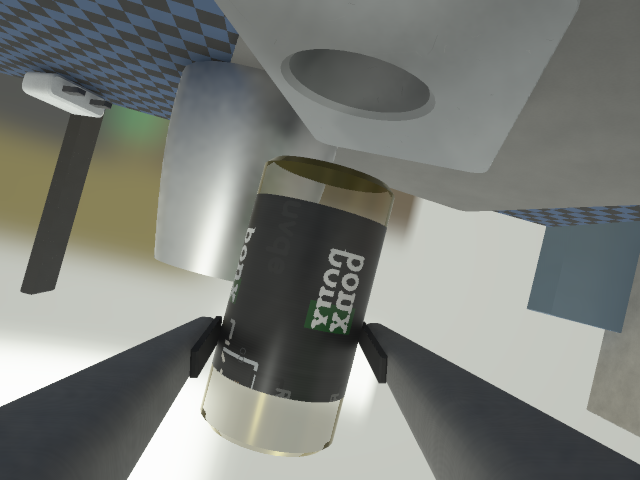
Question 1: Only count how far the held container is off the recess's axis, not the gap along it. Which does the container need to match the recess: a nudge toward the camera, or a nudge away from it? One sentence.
It needs a nudge toward the camera.
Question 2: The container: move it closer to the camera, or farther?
Closer
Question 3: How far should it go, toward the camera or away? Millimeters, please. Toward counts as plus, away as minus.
+2.0 mm
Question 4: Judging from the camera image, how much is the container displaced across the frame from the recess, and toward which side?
0.9 mm toward the left
